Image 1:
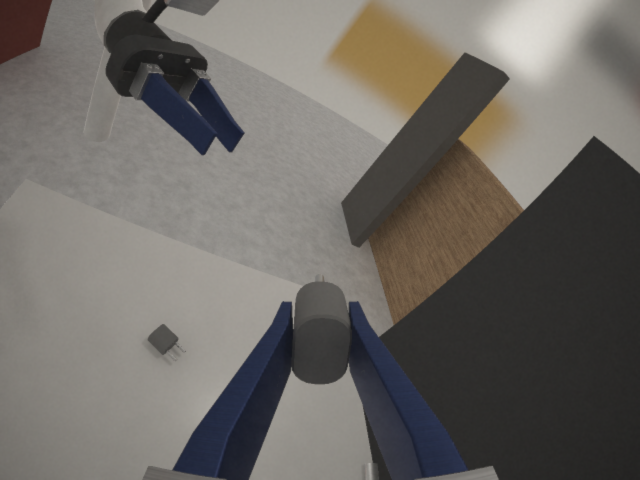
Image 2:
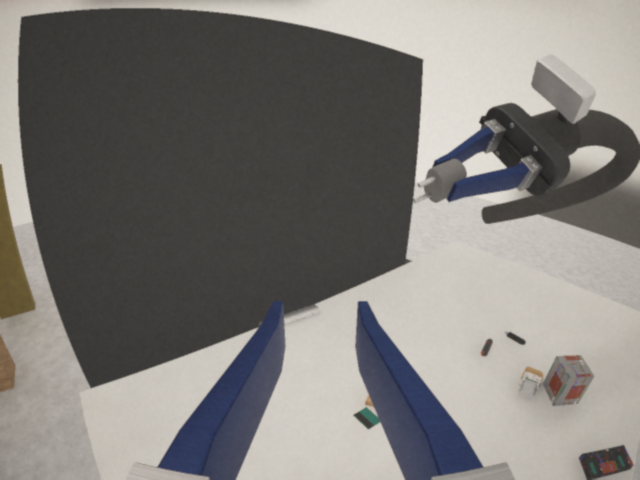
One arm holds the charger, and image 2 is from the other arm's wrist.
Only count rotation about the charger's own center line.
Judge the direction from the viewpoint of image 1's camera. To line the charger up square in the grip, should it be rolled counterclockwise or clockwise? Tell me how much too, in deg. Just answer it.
5° counterclockwise

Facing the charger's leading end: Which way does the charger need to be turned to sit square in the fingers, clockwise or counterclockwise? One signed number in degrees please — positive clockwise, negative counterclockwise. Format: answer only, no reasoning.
5

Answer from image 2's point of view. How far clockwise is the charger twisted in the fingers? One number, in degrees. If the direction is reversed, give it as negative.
-5

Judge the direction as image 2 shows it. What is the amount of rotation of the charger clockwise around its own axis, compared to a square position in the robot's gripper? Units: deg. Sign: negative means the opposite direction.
-5
